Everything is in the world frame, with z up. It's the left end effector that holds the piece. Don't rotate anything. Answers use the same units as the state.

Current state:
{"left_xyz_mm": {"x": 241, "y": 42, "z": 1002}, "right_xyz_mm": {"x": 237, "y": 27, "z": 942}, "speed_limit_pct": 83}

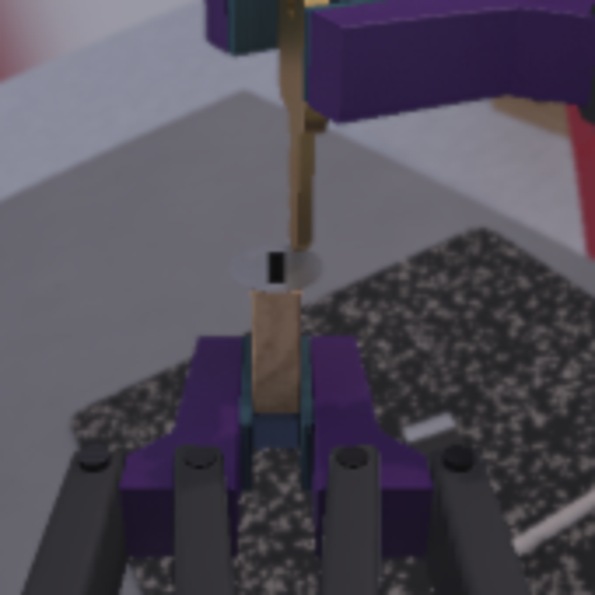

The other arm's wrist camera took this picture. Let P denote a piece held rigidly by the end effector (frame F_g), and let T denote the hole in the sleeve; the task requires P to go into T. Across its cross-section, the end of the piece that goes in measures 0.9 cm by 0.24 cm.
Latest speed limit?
83%
